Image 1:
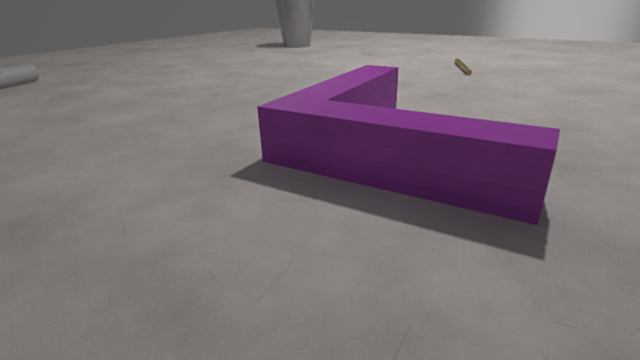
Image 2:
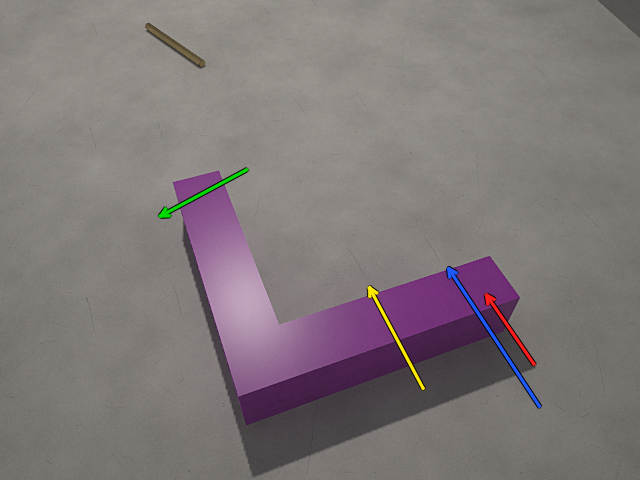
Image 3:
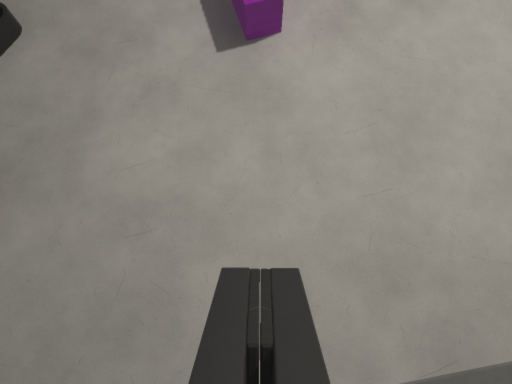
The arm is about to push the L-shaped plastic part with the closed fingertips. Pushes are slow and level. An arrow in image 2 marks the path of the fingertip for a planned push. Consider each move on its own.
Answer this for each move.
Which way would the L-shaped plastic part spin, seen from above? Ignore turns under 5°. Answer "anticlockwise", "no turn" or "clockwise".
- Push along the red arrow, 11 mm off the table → anticlockwise
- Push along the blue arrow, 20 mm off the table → anticlockwise
